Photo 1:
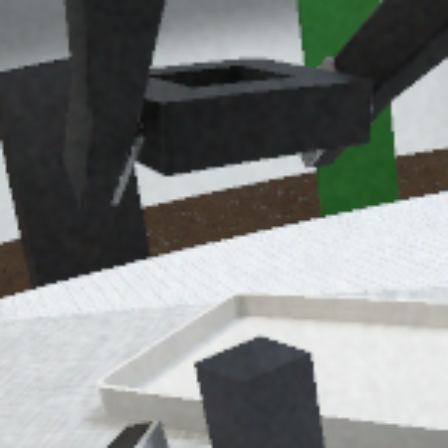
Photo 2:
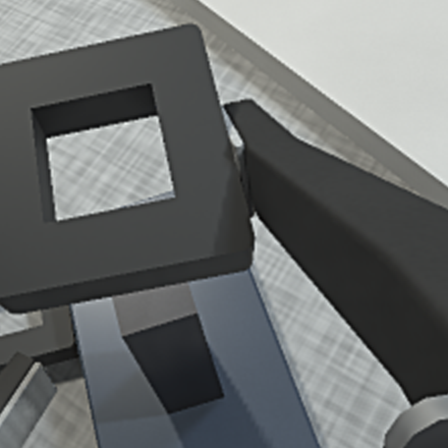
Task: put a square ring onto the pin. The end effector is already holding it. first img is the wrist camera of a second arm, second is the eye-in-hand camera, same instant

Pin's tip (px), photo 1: (251, 357)
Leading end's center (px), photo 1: (219, 136)
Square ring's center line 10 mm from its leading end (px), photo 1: (218, 76)
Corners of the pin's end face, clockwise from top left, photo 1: (194, 362), (260, 335), (311, 352), (242, 383)
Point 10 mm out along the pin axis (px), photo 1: (243, 303)
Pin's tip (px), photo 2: (149, 288)
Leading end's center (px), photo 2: (110, 178)
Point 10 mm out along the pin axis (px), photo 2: (139, 266)
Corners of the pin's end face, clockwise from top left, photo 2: (104, 266), (175, 243), (197, 312), (121, 336)
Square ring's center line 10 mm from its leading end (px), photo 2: (99, 150)
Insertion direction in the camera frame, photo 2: [0.22, 0.58, 0.78]
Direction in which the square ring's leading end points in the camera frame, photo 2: [0.15, 0.46, 0.88]
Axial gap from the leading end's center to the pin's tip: 38 mm
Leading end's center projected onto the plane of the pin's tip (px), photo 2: (153, 281)
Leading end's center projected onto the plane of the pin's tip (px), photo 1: (253, 353)

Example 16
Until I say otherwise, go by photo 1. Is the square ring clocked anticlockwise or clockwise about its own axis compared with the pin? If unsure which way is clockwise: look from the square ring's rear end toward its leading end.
Clockwise

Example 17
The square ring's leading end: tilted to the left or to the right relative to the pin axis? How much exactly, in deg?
Left, 6.5 degrees

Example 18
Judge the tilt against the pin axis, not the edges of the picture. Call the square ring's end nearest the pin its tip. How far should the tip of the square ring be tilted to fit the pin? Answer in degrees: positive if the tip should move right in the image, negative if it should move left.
+6.5°

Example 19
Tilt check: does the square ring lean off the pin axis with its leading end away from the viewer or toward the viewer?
Away

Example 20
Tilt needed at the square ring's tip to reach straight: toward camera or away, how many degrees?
Toward, 7.3°

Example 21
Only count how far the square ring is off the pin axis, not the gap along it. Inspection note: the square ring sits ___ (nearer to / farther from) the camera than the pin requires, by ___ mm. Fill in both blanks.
Farther from, 2 mm

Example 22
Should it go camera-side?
Yes.

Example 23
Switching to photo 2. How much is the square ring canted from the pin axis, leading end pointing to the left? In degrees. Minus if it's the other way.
+0.5

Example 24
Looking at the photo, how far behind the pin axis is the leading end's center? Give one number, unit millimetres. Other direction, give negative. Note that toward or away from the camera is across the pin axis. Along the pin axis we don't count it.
+1

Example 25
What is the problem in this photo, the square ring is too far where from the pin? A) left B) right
B
